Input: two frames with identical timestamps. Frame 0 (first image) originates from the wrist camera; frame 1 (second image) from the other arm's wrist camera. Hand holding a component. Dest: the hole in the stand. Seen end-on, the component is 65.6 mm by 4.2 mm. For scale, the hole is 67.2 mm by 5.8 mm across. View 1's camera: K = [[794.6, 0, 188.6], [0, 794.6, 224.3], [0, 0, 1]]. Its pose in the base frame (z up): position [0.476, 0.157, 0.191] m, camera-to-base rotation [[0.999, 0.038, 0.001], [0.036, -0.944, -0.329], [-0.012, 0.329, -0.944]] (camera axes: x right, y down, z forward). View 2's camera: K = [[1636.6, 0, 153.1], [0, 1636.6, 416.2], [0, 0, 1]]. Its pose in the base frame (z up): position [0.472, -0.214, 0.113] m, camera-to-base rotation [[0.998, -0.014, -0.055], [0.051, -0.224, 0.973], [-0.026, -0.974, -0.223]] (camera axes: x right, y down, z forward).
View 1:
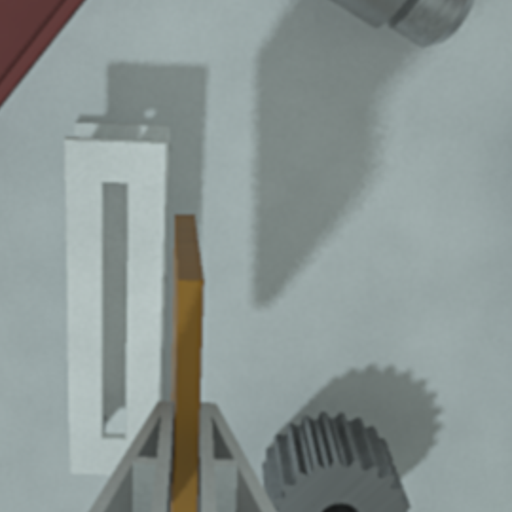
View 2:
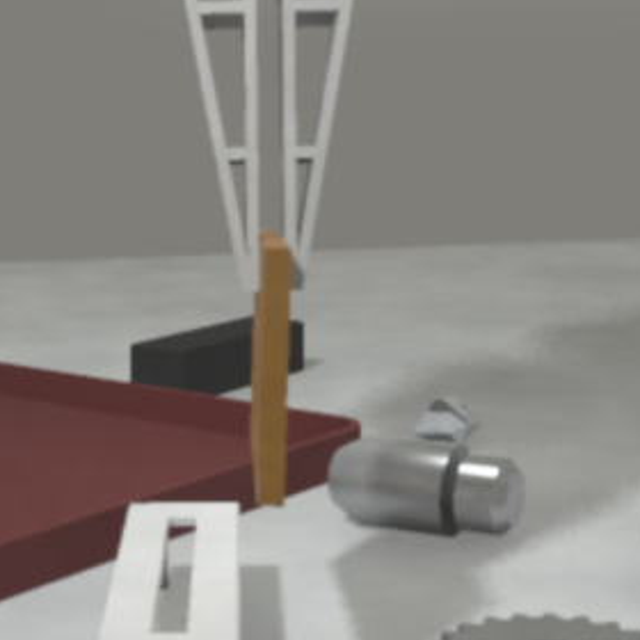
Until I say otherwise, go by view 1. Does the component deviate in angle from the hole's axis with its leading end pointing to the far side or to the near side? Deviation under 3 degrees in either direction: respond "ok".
Far side

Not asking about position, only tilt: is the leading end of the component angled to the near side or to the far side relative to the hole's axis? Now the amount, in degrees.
4 degrees to the far side

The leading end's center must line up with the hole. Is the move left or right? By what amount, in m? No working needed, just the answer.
0.0163 m left

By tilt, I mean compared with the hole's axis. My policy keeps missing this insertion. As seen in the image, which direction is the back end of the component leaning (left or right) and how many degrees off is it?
Right, 2 degrees

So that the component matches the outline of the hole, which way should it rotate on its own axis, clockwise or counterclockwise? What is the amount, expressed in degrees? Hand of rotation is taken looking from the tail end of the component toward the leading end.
1 degree clockwise
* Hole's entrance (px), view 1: [114, 317]
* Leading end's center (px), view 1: [181, 360]
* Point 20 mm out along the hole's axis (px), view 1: [105, 358]
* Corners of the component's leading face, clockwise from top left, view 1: [174, 213], [194, 214], [187, 492], [169, 492]
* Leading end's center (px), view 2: [265, 468]
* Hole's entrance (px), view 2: [176, 567]
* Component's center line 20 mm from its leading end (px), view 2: [268, 358]
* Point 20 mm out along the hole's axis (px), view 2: [174, 461]
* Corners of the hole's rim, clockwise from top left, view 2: [168, 515], [197, 515], [186, 631], [151, 632]
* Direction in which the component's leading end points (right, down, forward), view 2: [-0.02, 0.99, 0.16]
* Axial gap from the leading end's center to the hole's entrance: 0.0186 m
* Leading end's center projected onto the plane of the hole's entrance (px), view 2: [266, 567]
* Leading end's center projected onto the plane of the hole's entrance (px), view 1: [183, 322]

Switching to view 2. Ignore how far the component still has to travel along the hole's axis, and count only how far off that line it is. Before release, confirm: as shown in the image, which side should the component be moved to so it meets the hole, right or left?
Left

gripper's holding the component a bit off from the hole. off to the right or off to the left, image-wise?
to the right
